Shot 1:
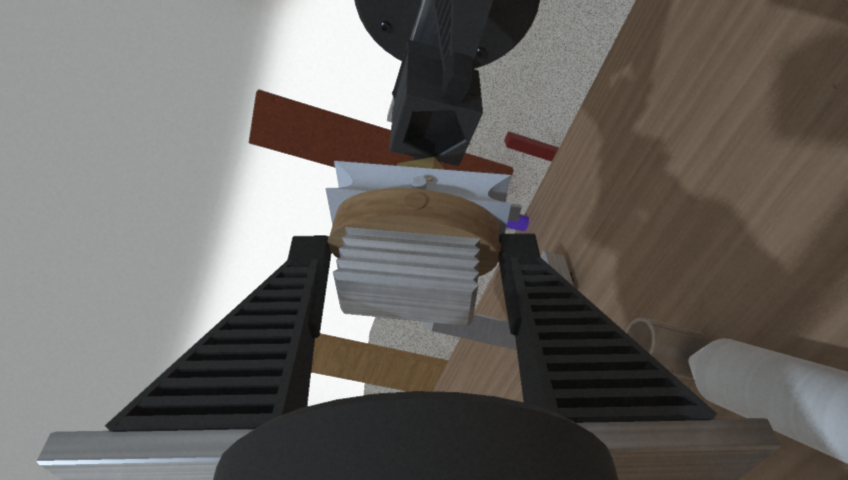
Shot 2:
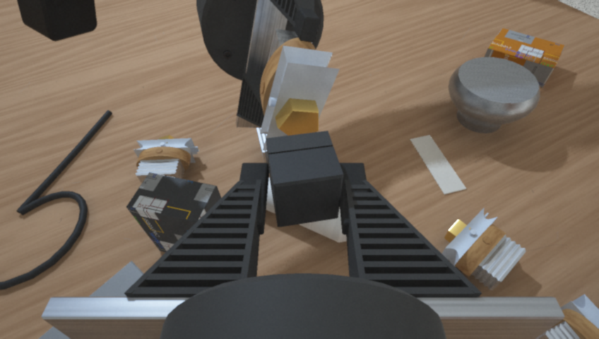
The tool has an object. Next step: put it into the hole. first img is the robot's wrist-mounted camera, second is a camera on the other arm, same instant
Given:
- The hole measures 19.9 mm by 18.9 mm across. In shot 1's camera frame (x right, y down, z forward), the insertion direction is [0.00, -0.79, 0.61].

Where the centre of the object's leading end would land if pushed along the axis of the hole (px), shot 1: (424, 142)
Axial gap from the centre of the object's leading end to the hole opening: 17 mm
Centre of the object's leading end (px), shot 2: (300, 125)
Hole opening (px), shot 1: (434, 133)
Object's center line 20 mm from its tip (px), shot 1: (416, 226)
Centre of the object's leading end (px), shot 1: (424, 178)
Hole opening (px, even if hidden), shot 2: (297, 157)
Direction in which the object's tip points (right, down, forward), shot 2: [0.20, 0.78, -0.59]
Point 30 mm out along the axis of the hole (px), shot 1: (434, 202)

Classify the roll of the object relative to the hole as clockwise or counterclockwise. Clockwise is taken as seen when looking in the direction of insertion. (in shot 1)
Counterclockwise

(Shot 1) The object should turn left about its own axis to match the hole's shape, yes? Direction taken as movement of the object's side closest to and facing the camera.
No

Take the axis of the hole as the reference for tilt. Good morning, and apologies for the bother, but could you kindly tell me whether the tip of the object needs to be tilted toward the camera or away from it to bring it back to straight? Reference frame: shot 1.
Toward
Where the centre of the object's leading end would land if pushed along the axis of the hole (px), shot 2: (308, 151)
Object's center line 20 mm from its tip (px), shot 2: (292, 94)
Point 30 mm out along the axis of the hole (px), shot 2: (286, 111)
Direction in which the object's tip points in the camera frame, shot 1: [0.10, -0.76, 0.65]

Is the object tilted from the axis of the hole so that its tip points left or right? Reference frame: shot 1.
Right

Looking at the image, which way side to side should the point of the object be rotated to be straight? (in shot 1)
Left

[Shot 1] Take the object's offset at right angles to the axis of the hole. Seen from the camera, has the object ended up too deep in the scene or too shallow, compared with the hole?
Too deep

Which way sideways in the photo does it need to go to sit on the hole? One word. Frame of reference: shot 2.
left
